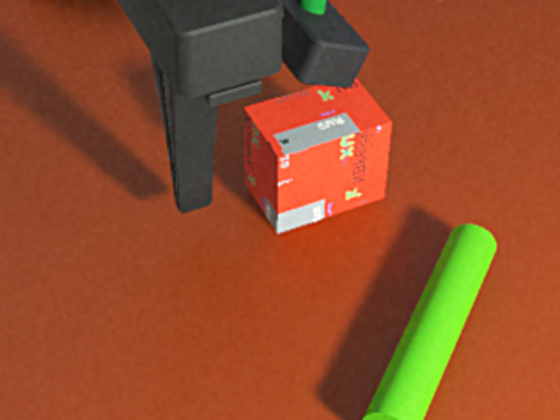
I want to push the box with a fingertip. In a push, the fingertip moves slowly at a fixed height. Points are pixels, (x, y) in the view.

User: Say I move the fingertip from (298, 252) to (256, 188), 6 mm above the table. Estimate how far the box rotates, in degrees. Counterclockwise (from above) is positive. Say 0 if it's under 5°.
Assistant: -42
